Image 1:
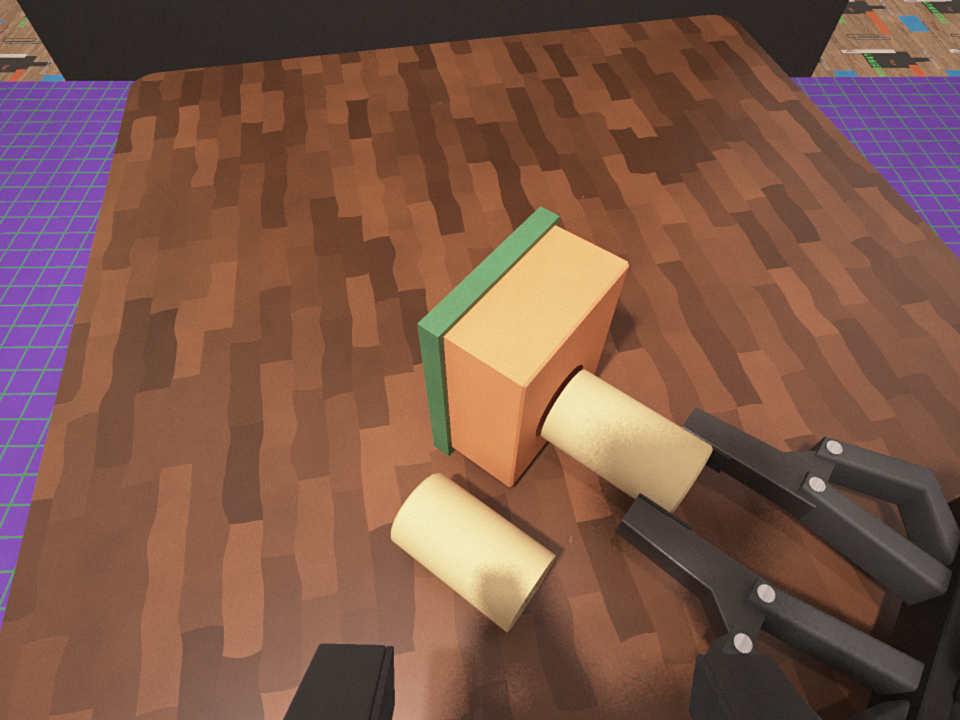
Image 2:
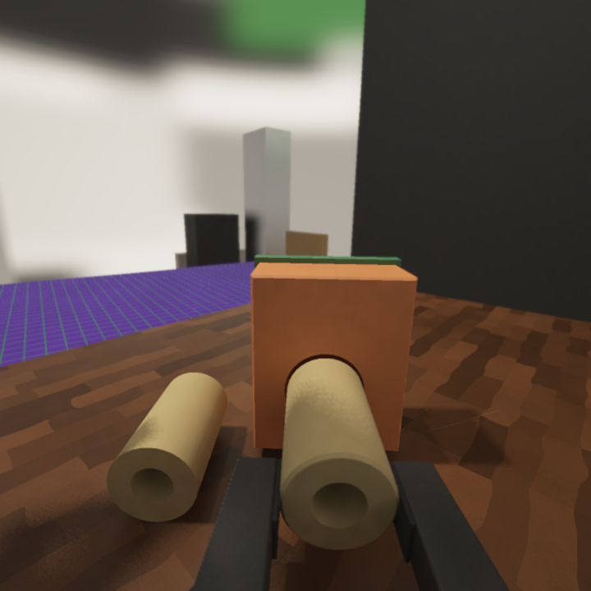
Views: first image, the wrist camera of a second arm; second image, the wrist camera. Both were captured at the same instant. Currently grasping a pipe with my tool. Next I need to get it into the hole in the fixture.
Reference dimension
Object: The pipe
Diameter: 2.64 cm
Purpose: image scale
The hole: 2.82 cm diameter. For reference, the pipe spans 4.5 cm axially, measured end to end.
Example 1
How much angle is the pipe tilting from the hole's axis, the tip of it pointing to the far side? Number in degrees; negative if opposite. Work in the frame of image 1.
0
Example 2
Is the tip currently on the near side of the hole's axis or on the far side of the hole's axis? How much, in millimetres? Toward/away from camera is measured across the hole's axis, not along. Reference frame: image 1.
0 mm
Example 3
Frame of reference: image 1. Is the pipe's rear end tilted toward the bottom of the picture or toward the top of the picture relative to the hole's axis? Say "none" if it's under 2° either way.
none
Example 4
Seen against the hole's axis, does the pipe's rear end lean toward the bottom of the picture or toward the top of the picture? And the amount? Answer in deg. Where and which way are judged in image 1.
0°
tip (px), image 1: (563, 403)
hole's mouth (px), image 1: (559, 401)
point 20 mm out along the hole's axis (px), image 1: (612, 434)
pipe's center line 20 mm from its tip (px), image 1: (616, 437)
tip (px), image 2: (324, 393)
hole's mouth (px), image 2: (324, 390)
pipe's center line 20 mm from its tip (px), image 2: (329, 430)
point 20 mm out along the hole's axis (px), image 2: (329, 426)
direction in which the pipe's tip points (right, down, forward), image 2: [0.02, -0.26, 0.97]
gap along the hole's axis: 1 mm
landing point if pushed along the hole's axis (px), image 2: (324, 390)
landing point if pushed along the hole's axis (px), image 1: (560, 401)
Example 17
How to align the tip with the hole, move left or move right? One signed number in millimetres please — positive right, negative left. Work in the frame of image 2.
0
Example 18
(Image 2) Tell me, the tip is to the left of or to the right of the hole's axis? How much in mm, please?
0 mm
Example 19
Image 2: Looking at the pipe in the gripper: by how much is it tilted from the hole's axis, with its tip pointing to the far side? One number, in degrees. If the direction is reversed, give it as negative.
0
